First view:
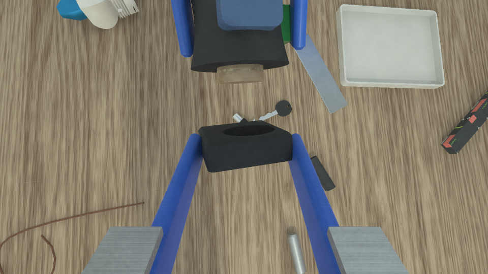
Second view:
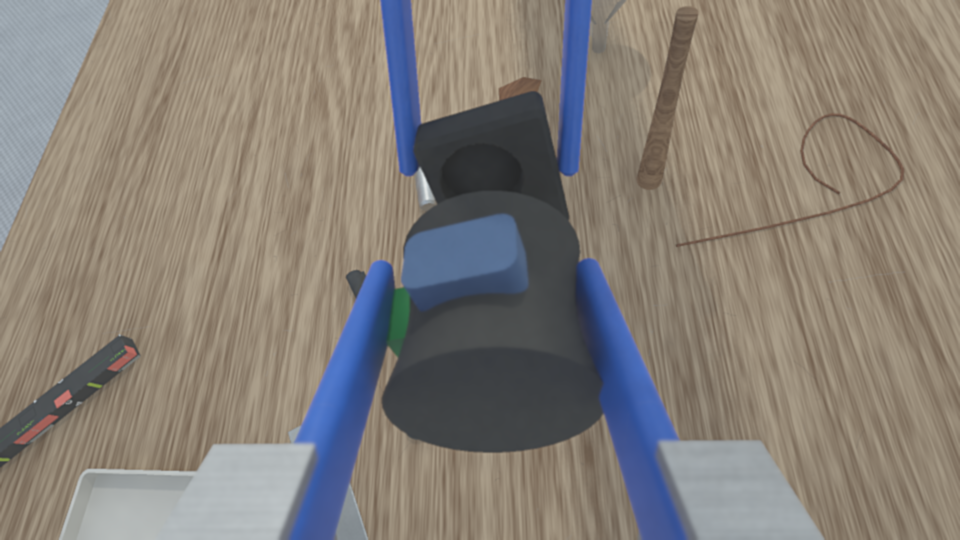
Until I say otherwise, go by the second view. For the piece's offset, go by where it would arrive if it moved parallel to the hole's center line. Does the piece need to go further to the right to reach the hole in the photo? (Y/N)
N
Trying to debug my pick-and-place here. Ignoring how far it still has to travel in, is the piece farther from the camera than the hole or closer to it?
Farther
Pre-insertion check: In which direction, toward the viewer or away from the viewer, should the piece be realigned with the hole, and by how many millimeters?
Toward the viewer, 4.9 mm
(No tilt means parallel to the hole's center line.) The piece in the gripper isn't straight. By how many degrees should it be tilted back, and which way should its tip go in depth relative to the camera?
4°, tip away from the camera
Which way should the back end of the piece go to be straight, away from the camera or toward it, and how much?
Toward the camera, 4 degrees.
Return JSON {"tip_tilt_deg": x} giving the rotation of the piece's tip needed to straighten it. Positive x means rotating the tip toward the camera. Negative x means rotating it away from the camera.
{"tip_tilt_deg": -4}
